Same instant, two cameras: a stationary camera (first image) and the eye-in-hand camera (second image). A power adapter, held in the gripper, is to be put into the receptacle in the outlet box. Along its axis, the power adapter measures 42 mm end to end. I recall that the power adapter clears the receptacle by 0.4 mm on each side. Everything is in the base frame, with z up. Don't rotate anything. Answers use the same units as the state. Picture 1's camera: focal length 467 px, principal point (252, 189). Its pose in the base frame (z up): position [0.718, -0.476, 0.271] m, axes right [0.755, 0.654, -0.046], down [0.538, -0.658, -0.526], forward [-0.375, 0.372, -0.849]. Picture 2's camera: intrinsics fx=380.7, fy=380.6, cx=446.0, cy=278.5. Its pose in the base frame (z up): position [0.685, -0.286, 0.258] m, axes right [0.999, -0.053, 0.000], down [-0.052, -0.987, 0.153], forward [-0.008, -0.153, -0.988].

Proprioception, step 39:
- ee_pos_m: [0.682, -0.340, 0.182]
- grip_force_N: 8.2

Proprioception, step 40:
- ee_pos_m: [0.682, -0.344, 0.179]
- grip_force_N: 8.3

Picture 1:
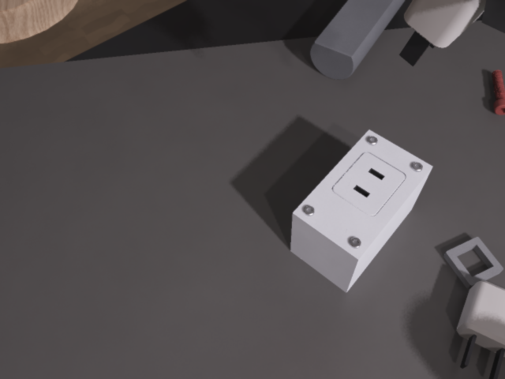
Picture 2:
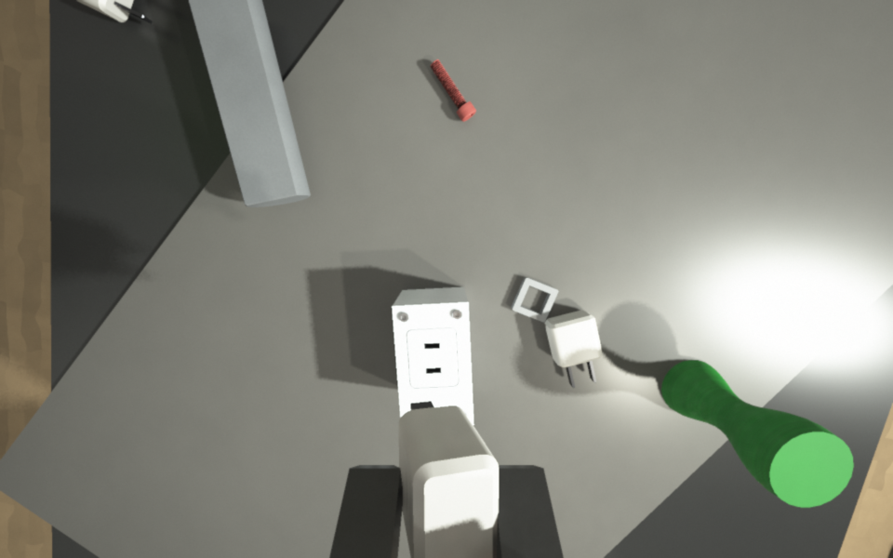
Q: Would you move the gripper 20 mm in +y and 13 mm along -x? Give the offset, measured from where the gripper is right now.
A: [-0.013, 0.020, 0.000]
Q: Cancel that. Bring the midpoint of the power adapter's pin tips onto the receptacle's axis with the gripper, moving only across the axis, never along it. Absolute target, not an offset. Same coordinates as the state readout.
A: [0.682, -0.352, 0.179]
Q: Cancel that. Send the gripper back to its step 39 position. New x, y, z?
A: [0.682, -0.340, 0.182]
